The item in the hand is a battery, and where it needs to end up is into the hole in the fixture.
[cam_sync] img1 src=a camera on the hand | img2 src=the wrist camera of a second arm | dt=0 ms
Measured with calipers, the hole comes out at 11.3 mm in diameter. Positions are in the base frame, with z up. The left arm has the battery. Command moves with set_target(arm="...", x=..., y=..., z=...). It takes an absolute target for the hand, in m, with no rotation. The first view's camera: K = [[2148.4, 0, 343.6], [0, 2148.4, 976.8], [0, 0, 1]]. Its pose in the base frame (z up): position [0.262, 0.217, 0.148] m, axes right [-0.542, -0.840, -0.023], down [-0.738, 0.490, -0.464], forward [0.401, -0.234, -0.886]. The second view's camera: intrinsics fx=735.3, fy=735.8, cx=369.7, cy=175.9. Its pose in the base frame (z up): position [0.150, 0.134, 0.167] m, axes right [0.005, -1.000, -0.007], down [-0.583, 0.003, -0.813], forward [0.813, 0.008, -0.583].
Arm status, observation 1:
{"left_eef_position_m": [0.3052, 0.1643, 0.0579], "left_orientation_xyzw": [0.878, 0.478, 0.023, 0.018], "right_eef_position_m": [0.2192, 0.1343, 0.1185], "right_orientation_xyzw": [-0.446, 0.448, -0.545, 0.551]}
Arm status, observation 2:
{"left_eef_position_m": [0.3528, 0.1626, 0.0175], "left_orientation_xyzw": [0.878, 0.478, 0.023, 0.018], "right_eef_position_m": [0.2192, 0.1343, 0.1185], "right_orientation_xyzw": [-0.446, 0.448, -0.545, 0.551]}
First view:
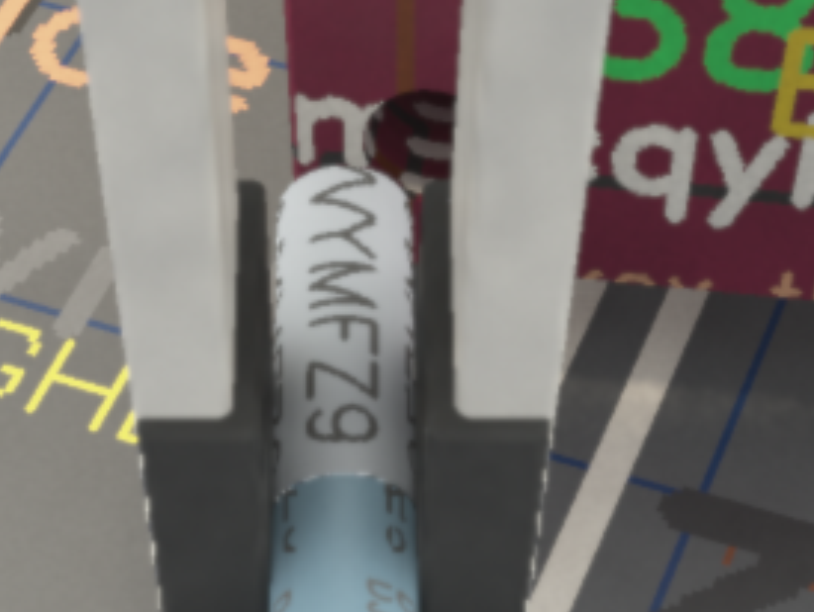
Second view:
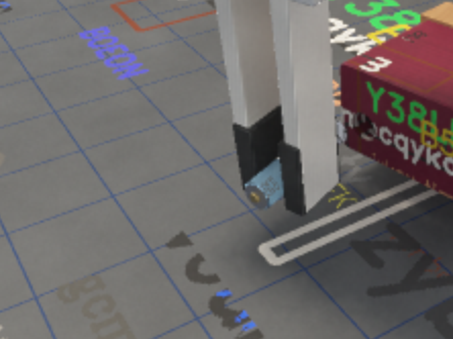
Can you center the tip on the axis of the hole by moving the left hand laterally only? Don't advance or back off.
set_target(arm="left", x=0.3490, y=0.1583, z=0.0168)

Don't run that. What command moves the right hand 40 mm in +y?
set_target(arm="right", x=0.2192, y=0.1743, z=0.1185)
